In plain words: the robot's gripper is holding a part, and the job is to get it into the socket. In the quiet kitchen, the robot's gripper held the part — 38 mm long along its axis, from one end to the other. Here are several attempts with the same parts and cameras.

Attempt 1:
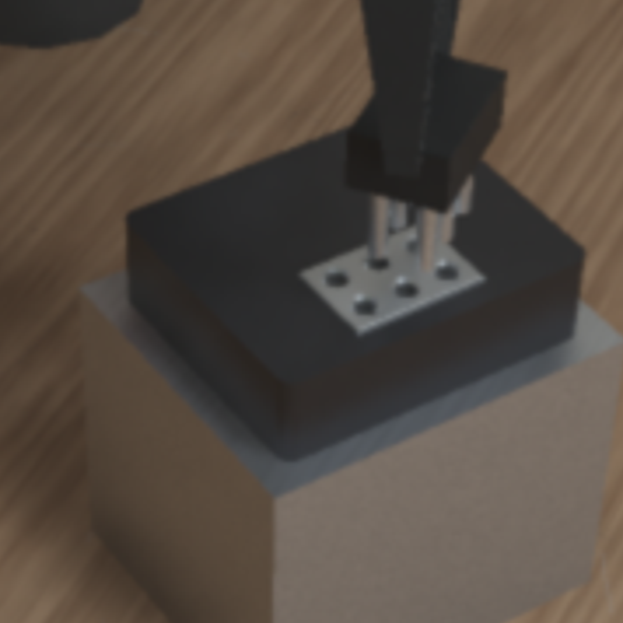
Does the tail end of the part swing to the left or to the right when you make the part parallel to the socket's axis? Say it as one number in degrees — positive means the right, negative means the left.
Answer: 0
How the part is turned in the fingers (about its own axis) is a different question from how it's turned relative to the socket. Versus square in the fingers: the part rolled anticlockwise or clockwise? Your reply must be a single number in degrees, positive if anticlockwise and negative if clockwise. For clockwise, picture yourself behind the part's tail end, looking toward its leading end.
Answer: -12
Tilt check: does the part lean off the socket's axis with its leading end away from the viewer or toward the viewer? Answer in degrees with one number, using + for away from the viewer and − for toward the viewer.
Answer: 0
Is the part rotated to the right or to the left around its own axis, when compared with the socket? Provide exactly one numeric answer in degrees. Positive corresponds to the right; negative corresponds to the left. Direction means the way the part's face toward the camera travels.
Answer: 33
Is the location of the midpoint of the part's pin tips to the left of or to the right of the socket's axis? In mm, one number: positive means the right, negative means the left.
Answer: 5.9
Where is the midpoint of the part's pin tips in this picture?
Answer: (419, 229)
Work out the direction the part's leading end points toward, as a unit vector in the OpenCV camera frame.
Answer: [-0.02, 0.69, 0.73]

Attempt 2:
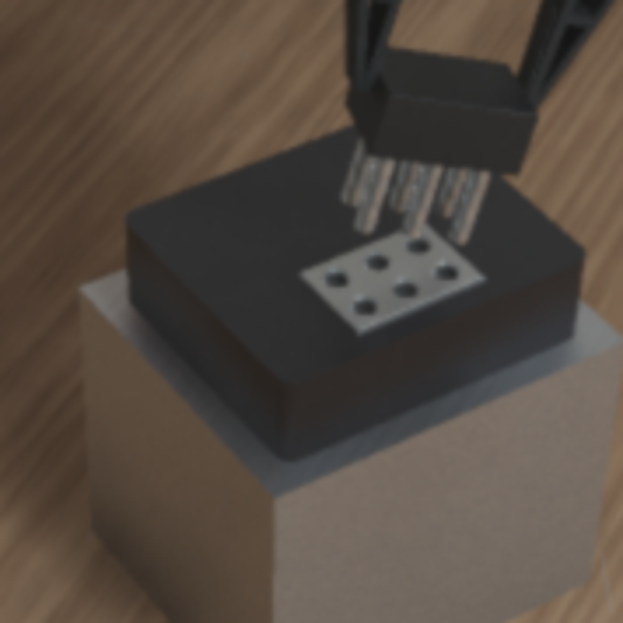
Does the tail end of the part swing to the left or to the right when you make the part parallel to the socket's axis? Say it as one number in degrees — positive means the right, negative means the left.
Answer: -13
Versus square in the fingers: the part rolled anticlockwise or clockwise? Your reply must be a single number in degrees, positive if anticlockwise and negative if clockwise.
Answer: -3
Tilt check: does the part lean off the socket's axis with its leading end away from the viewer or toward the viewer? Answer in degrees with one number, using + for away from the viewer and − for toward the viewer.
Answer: -11
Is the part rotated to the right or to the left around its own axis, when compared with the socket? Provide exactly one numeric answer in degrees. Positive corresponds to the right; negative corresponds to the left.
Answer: -21
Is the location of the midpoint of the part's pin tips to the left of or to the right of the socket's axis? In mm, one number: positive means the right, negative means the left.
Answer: 2.1
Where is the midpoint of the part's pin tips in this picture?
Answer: (404, 219)
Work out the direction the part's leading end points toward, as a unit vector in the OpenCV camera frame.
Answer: [-0.26, 0.77, 0.58]

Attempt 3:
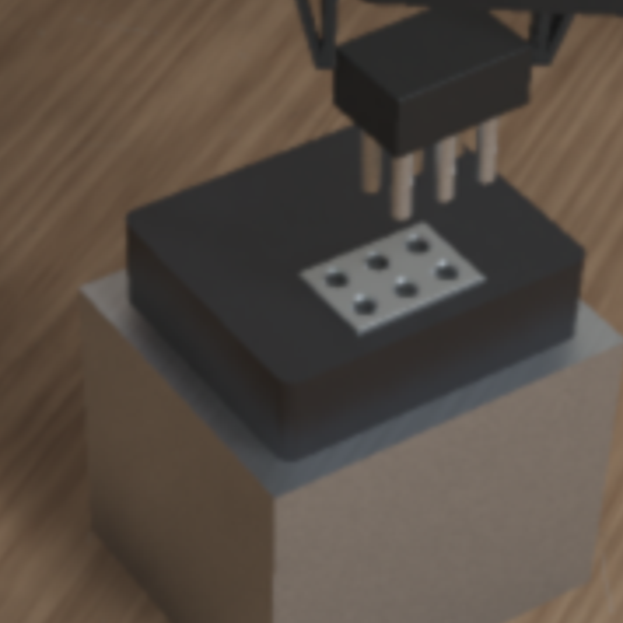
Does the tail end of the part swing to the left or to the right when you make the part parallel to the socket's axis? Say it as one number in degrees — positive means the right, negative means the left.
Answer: 1
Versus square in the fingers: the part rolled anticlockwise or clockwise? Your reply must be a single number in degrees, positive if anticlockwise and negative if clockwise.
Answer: 30
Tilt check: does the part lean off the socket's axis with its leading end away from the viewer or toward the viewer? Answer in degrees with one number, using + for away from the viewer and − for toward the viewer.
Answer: 0
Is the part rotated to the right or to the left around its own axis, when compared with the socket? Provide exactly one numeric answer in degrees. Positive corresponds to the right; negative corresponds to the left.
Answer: 1
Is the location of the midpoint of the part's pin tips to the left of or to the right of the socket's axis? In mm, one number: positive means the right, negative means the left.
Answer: 6.9
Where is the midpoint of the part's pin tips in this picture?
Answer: (427, 181)
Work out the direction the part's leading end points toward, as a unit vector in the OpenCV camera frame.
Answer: [0.00, 0.69, 0.73]

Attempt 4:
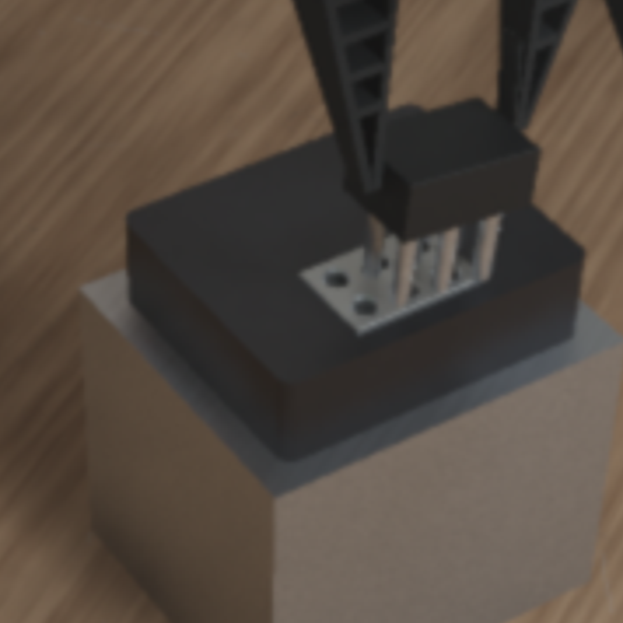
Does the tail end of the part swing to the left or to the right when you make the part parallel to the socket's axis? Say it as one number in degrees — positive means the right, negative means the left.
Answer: -4
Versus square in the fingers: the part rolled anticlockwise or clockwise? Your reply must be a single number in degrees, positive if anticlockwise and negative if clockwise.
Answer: -1
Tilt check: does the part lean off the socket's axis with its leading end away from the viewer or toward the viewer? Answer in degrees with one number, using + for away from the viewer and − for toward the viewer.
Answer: -5
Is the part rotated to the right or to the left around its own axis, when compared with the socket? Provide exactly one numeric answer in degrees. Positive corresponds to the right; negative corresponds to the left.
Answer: -1
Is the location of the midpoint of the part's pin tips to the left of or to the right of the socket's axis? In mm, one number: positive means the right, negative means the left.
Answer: 8.1
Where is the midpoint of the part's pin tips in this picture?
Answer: (425, 273)
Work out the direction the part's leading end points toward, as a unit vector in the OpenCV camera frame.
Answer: [-0.09, 0.74, 0.67]

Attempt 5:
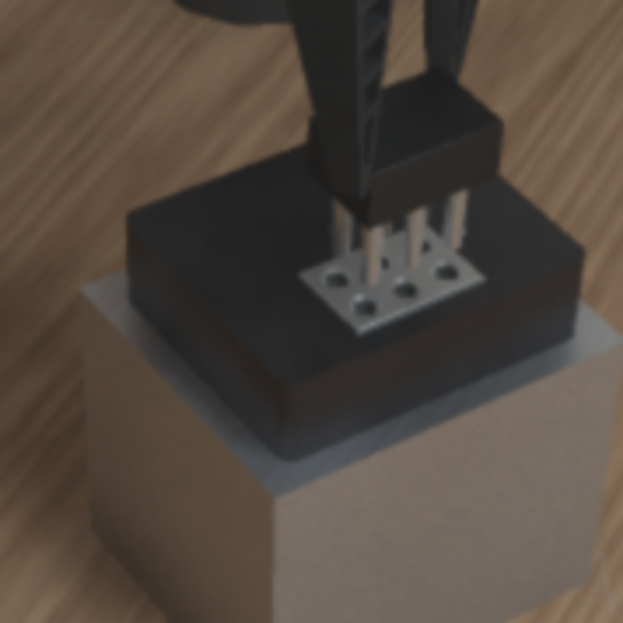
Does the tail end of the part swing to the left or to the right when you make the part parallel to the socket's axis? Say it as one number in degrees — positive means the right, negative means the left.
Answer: -1
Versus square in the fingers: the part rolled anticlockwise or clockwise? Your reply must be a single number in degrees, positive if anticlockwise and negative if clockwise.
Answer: -28
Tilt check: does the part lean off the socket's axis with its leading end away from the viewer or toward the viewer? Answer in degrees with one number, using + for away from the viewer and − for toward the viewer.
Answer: 1
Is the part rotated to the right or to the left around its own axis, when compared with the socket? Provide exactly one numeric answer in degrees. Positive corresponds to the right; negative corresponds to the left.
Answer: 1
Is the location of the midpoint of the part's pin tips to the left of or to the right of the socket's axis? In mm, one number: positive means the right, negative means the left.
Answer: 0.7
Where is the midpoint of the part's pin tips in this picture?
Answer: (396, 246)
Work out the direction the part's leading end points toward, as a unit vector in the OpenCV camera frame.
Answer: [-0.03, 0.67, 0.74]

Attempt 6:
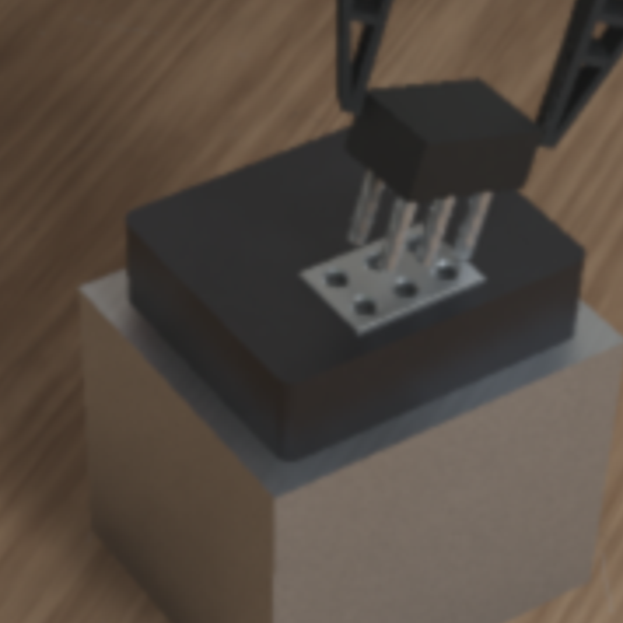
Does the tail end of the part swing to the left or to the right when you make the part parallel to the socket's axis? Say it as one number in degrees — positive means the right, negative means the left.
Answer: -13
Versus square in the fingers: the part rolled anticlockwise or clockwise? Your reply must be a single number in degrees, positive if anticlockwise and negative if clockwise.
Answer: 29
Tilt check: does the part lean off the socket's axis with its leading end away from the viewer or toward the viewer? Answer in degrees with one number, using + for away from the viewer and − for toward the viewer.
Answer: -11
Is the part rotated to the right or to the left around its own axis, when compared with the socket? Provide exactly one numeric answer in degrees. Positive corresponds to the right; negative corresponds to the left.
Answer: 1
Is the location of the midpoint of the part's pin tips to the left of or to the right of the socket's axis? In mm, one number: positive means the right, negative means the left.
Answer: 3.8
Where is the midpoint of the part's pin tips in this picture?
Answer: (409, 247)
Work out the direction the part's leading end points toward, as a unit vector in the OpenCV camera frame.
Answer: [-0.25, 0.78, 0.58]

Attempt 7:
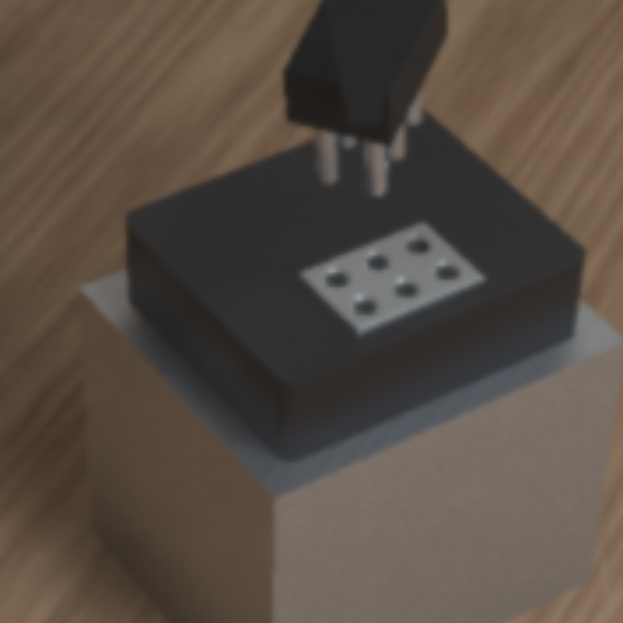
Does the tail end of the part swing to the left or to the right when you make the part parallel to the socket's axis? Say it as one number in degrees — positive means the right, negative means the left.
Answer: 4
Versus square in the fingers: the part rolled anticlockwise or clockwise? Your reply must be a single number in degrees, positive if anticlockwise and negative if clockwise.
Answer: -25
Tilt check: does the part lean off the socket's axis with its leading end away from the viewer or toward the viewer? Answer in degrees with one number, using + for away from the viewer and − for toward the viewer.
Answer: 9
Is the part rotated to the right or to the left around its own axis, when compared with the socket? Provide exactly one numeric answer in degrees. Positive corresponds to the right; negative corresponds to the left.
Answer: 34
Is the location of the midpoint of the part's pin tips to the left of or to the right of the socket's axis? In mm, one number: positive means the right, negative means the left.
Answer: -6.7
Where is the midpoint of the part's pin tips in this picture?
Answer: (370, 146)
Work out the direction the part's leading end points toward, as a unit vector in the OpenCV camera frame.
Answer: [0.05, 0.56, 0.82]
